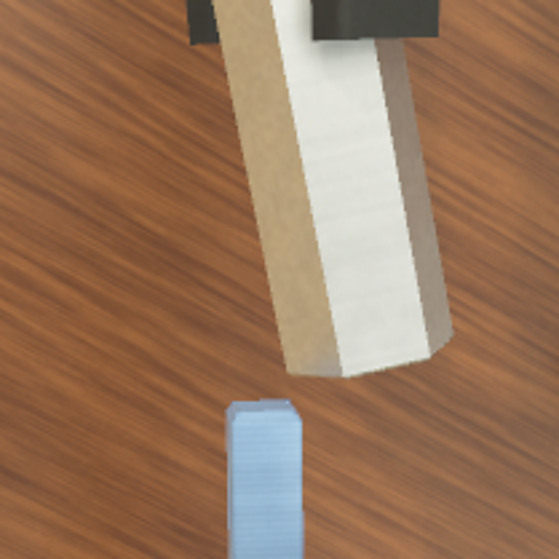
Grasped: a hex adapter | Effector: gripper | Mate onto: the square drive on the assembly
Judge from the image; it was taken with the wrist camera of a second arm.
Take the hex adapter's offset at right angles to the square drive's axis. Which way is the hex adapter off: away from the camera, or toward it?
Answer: away

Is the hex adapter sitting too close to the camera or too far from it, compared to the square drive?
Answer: Too far

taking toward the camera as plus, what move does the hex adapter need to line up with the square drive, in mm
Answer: +3.8 mm

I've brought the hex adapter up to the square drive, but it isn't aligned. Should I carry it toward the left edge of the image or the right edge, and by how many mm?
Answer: The left edge, 9.8 mm

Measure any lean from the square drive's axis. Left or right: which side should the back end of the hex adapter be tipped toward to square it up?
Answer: Right

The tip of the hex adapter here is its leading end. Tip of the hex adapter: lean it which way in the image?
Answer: Left
